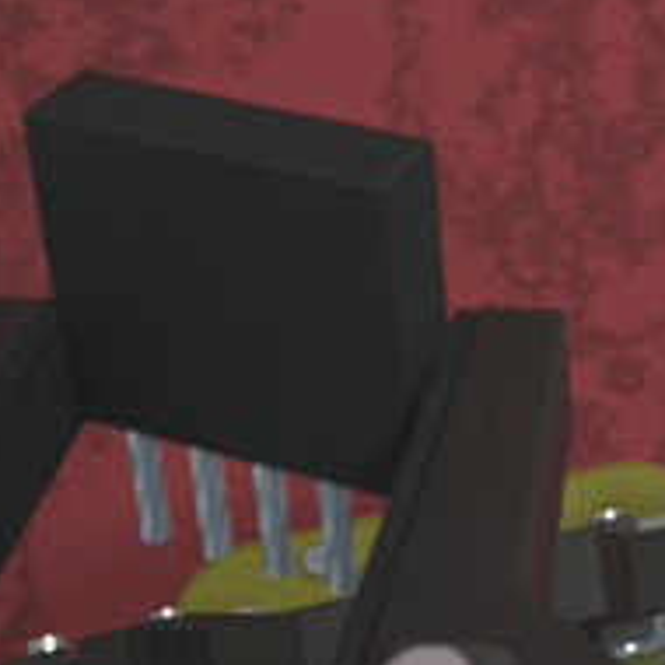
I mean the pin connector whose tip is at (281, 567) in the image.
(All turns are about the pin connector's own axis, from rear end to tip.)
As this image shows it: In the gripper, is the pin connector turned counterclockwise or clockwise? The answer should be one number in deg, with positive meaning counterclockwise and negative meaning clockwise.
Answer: -17.3
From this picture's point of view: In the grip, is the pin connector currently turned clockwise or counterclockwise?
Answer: clockwise
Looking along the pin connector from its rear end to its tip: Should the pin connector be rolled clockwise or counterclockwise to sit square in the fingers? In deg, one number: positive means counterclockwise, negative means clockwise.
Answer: 17.3
